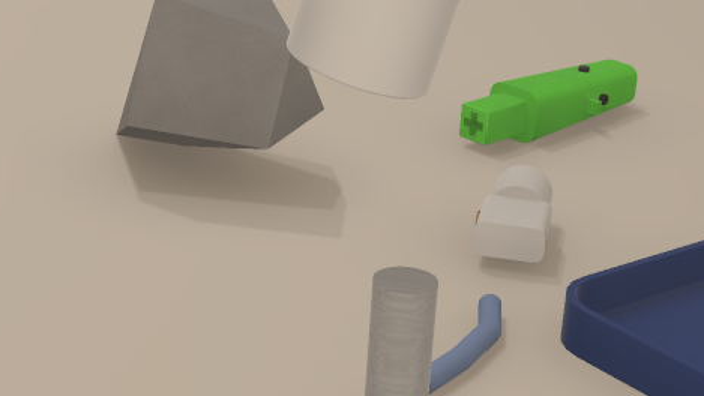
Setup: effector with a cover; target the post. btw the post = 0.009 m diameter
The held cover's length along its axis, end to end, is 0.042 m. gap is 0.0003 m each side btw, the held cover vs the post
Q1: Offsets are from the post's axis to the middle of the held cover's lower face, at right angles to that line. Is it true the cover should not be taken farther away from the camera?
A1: No

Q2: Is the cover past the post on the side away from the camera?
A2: No

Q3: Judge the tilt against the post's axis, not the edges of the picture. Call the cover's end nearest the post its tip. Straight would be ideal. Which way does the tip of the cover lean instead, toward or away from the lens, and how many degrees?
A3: Toward the lens, 2°

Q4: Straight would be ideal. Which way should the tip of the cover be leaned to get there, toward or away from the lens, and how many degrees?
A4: Away from the lens, 2°

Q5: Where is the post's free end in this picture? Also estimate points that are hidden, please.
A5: (405, 280)

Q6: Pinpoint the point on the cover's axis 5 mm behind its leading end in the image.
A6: (369, 31)

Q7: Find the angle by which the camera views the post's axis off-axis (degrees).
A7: 66°

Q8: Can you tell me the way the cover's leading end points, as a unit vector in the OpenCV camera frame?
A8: [-0.34, 0.85, 0.40]

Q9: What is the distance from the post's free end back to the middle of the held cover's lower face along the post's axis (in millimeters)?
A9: 29.8 mm

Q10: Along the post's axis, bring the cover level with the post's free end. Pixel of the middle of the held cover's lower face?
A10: (344, 282)
